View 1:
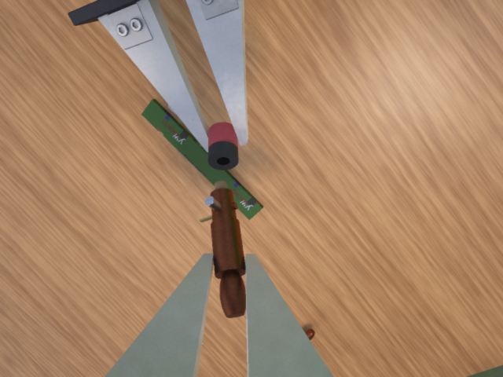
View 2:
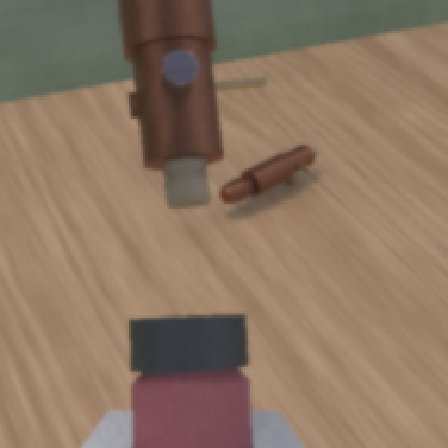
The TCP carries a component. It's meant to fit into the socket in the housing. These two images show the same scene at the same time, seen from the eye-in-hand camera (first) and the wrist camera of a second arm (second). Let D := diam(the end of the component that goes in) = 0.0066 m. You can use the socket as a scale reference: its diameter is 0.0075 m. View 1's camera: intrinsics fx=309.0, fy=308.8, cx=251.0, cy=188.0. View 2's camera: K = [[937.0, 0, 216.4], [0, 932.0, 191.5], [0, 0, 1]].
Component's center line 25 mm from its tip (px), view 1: (225, 226)
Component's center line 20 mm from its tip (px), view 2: (173, 74)
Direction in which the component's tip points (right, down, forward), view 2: [0.12, 0.98, -0.15]

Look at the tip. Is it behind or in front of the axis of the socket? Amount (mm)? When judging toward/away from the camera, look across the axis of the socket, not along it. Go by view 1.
1.5 mm in front
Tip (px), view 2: (189, 205)
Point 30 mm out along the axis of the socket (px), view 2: (179, 117)
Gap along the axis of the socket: 16.4 mm

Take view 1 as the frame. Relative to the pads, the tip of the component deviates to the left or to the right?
Left
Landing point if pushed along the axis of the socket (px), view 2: (194, 316)
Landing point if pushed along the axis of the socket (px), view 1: (220, 159)
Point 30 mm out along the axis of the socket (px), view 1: (224, 207)
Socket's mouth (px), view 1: (223, 161)

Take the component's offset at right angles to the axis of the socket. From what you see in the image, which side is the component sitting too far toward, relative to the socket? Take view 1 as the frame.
The left

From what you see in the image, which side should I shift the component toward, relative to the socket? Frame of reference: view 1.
The right
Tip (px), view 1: (220, 183)

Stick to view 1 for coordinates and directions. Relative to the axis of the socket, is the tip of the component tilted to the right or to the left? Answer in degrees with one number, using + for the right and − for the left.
-5

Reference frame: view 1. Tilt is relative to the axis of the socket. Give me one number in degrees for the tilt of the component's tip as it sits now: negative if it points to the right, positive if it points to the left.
+5°
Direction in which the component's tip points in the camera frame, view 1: [-0.15, -0.84, 0.53]
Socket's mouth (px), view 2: (187, 316)
